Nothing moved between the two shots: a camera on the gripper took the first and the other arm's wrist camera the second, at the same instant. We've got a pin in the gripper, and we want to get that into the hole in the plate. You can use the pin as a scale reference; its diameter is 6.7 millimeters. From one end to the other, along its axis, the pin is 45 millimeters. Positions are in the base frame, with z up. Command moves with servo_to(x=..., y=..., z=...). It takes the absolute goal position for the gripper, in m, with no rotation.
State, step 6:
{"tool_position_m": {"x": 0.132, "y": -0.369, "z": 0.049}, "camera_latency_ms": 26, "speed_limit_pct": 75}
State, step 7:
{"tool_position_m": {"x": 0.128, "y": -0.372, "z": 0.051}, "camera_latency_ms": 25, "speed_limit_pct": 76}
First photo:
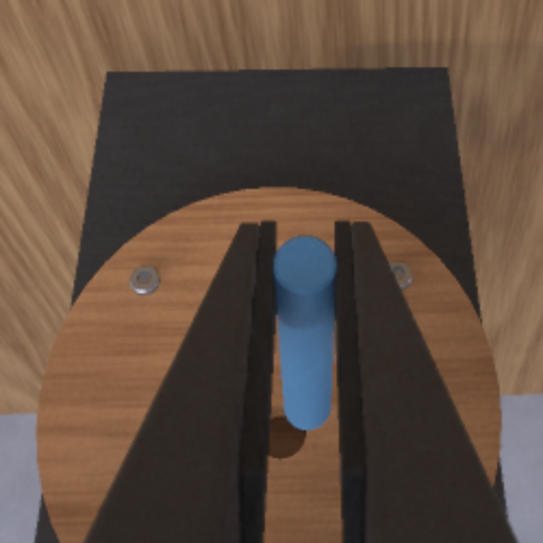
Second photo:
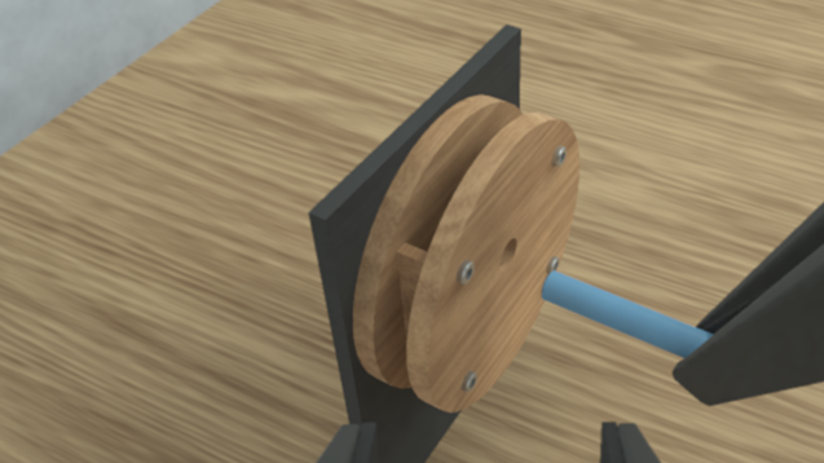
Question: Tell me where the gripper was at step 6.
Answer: {"x": 0.132, "y": -0.369, "z": 0.049}
